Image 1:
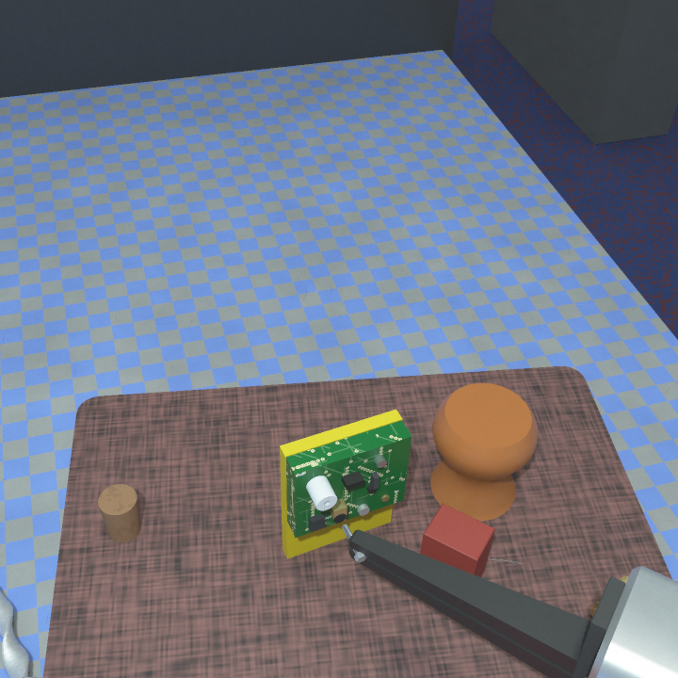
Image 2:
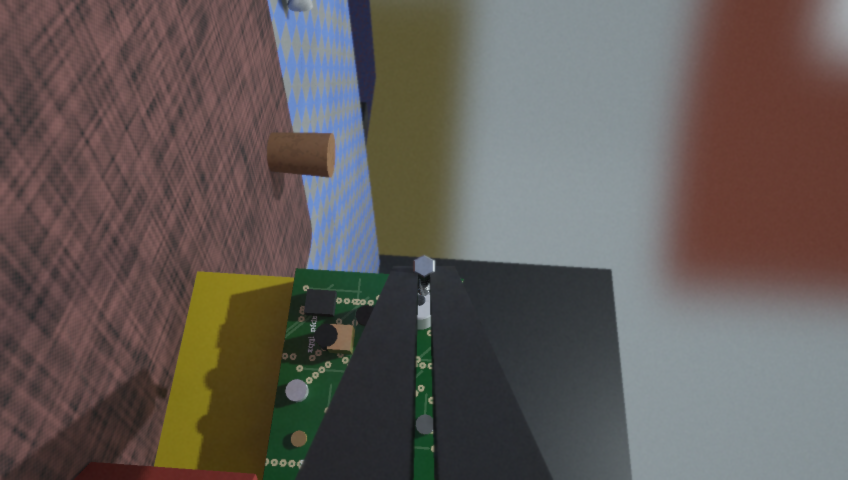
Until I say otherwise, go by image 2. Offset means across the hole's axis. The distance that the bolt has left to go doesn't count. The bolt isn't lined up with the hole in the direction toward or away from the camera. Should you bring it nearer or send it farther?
Farther
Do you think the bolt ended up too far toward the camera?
Yes
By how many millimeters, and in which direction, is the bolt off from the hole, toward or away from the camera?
2 mm toward the camera
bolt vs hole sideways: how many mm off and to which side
1 mm, right
